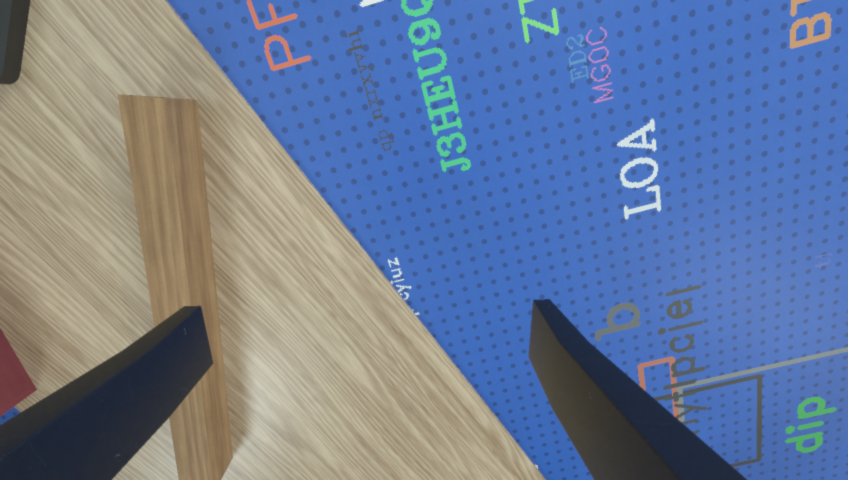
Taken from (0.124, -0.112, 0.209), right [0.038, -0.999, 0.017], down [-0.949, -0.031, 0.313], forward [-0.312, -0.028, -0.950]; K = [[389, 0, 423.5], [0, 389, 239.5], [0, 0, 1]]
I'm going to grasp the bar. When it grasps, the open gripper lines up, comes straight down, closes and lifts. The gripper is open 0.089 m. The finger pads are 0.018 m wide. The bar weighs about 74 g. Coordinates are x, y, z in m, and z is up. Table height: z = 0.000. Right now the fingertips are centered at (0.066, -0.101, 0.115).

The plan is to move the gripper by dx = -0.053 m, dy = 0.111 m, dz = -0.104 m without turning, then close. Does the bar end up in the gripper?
Yes.

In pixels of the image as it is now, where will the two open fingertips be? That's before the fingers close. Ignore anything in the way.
(114, 311) and (273, 308)

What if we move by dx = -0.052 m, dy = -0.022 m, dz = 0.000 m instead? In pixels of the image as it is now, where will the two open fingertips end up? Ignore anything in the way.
(300, 479) and (579, 473)

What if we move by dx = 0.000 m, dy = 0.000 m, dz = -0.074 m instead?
(290, 246) and (485, 243)

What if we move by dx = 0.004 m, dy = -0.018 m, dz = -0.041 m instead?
(312, 266) and (549, 262)

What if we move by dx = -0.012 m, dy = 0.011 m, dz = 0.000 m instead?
(172, 372) and (485, 366)
